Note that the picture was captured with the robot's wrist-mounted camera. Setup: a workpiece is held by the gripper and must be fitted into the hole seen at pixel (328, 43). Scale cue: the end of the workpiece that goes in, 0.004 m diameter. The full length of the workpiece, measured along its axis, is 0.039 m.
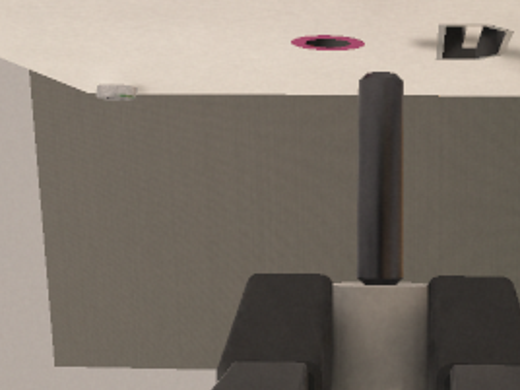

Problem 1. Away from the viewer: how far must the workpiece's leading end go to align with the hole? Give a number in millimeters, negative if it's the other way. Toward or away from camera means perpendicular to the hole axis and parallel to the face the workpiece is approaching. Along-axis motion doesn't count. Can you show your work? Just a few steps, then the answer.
Tip at (381, 74), hole at (328, 43)
Gap along the axis ≈ 3.3 mm
Pushed straight in, it lands at (381, 37)
Its miss has a component of 6.5 px toward the viewer
Scale that way ≈ 2.27 px/mm
Offset = 6.5 / 2.27 = 2.9 mm
Answer: 2.9
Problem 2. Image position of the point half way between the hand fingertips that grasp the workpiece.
(379, 328)
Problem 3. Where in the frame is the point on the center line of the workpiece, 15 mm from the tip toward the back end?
(380, 248)
